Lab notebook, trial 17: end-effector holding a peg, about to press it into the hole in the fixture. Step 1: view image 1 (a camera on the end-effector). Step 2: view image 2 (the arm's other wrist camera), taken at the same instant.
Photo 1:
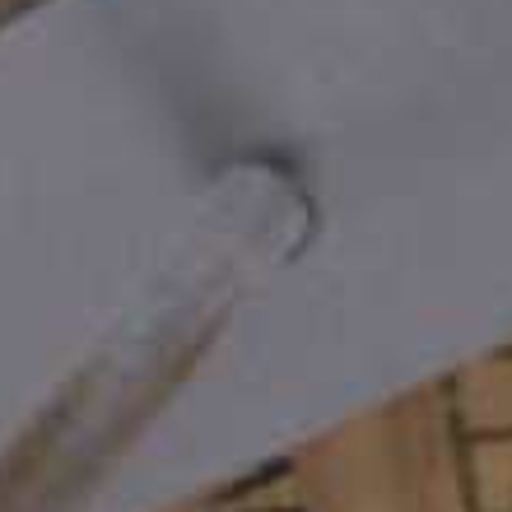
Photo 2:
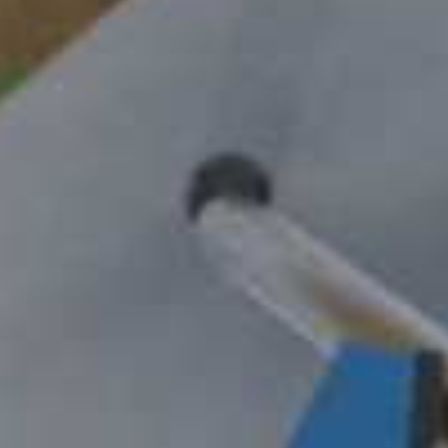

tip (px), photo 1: (260, 208)
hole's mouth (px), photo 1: (261, 224)
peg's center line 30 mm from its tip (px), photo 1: (65, 448)
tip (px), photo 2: (231, 229)
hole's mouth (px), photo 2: (229, 197)
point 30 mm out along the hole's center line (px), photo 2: (199, 259)
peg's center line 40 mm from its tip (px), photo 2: (411, 362)
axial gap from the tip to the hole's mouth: 1.5 mm
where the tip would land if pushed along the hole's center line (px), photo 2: (232, 226)
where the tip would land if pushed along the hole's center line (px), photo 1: (260, 194)

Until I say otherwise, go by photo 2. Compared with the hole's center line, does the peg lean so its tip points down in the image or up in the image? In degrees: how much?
up, 5 degrees

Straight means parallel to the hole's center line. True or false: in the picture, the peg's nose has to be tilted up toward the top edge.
False

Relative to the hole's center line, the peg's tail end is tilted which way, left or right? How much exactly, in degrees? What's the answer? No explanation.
right, 23 degrees

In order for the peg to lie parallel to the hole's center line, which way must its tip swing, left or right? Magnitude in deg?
right, 23 degrees

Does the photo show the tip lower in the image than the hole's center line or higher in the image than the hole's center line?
lower

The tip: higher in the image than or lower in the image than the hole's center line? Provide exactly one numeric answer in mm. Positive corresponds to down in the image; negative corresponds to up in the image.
2.6
